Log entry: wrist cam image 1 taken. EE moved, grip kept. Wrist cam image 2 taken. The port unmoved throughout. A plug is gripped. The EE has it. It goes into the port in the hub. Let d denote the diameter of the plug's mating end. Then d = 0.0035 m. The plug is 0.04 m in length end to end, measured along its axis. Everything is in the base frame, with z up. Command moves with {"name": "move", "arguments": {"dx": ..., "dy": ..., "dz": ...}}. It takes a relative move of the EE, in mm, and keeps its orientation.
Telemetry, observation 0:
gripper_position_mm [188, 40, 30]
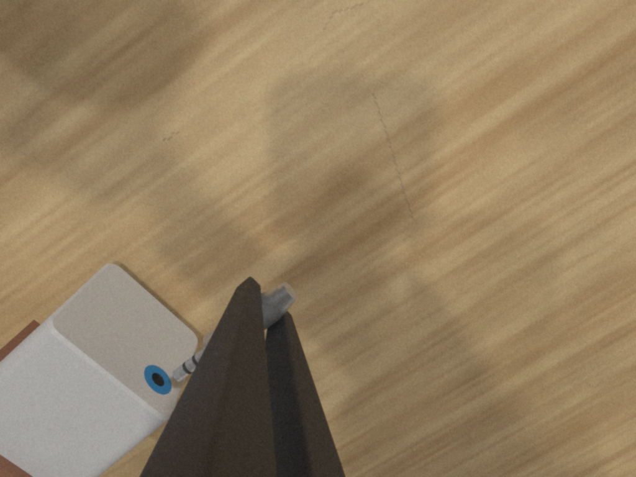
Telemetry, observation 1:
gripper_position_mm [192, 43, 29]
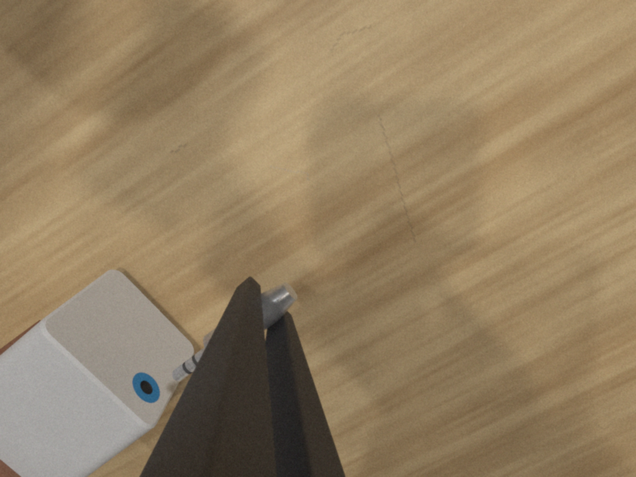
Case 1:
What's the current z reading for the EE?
29 mm
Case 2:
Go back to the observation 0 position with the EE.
{"name": "move", "arguments": {"dx": -4, "dy": -3, "dz": 1}}
